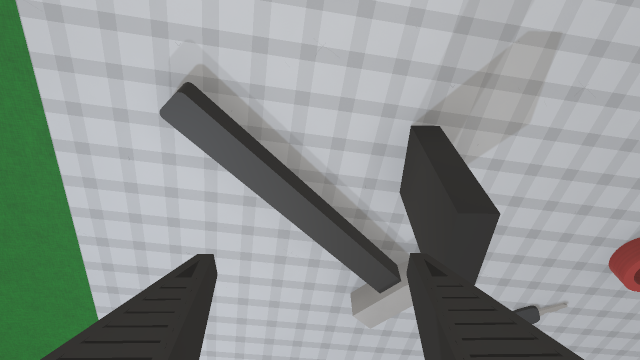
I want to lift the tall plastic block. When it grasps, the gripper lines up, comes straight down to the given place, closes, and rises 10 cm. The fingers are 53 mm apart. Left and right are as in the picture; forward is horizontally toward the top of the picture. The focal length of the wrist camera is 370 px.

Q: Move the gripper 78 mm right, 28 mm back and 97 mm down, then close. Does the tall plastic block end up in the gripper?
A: Yes.
